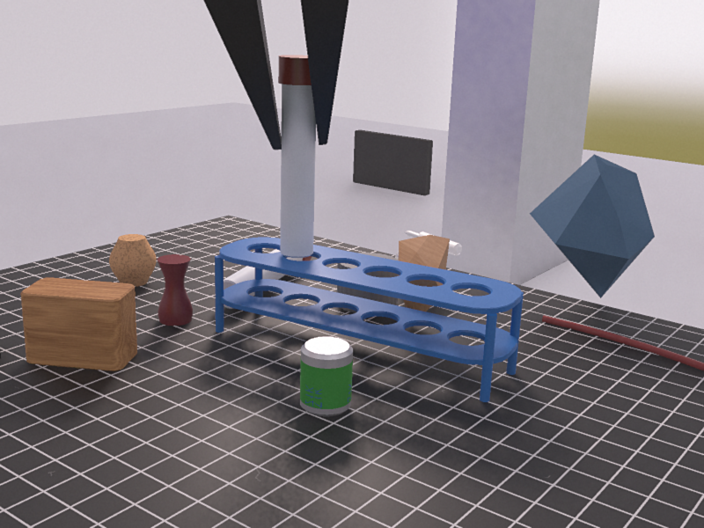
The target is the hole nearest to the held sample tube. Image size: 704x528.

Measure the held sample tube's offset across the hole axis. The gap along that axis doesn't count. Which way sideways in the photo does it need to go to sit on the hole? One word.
right
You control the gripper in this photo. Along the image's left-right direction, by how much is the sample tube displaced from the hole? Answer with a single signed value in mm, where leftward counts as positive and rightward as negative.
+3.2 mm
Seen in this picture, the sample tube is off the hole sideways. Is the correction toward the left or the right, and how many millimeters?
Toward the right, 3.2 mm
